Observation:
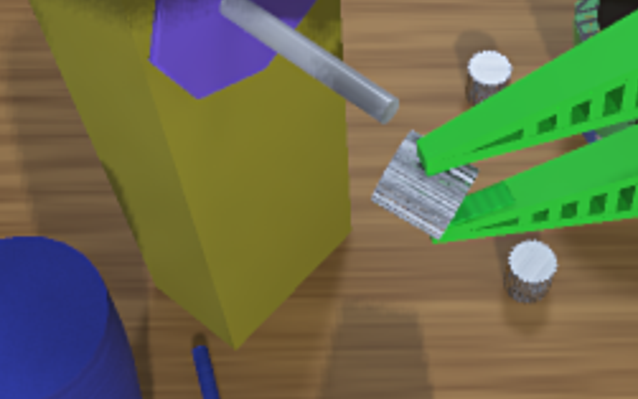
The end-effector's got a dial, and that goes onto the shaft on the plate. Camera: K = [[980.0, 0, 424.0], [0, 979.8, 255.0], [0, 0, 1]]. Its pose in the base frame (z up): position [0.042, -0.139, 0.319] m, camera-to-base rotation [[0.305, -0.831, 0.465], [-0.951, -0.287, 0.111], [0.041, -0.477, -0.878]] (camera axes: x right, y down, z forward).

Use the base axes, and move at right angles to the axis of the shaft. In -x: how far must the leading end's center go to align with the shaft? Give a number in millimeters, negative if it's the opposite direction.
-5.1

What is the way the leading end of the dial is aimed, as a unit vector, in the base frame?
[0.16, 0.96, 0.21]

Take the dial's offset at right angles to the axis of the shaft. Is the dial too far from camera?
Yes

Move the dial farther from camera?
No

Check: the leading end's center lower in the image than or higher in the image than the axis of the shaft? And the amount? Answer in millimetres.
9.2 mm lower

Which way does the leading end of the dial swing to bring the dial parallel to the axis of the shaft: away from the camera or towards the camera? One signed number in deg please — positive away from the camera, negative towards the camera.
16

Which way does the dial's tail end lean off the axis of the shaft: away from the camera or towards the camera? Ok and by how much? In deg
16° away

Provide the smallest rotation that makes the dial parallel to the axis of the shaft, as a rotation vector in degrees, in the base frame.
[-12, 4, -11]

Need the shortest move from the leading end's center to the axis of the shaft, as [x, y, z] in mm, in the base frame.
[5.1, -1.9, 9.1]
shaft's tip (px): (390, 111)
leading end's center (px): (391, 165)
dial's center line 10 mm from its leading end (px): (431, 189)
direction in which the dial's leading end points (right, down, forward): [-0.86, -0.51, -0.01]
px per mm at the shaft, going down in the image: 4.8
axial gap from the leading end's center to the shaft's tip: 4.9 mm
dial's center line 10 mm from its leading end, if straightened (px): (428, 190)
